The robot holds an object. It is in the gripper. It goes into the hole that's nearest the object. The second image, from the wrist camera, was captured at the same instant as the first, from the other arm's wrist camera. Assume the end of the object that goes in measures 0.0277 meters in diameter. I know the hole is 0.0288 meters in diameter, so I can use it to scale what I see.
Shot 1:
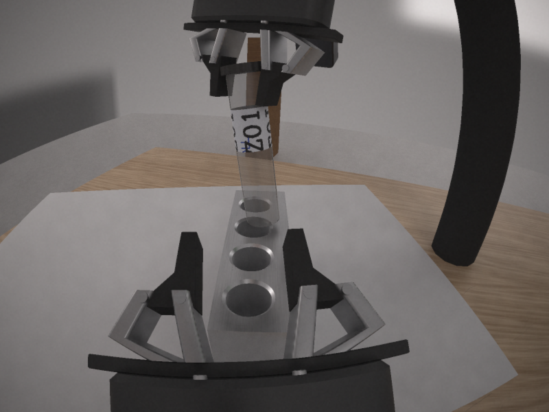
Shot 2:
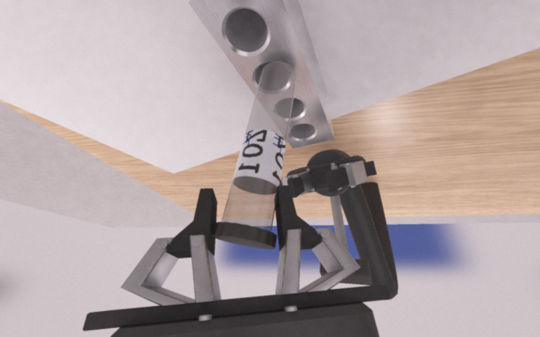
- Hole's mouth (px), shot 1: (253, 226)
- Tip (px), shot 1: (263, 219)
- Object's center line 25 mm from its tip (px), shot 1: (259, 192)
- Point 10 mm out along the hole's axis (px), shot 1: (253, 216)
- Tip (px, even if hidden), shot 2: (279, 76)
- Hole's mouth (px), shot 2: (272, 79)
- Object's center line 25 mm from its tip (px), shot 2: (274, 99)
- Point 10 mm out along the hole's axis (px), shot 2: (271, 87)
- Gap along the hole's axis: 4.7 mm
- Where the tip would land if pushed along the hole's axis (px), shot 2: (279, 72)
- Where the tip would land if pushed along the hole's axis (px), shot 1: (263, 224)

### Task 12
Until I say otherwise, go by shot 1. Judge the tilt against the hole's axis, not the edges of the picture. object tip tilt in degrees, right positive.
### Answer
8.2

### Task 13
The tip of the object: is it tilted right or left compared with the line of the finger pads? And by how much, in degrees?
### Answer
14.0° right

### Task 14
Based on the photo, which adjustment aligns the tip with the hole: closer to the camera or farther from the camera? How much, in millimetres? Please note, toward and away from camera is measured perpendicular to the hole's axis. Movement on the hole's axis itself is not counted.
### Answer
3.6 mm closer

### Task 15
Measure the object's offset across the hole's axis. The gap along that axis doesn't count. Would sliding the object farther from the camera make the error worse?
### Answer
Yes

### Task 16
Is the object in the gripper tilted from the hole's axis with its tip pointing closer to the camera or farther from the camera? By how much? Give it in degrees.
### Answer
3.2° closer

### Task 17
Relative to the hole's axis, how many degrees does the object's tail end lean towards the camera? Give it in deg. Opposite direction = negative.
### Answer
-3.2

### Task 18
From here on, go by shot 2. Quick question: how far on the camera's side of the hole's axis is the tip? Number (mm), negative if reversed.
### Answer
6.8
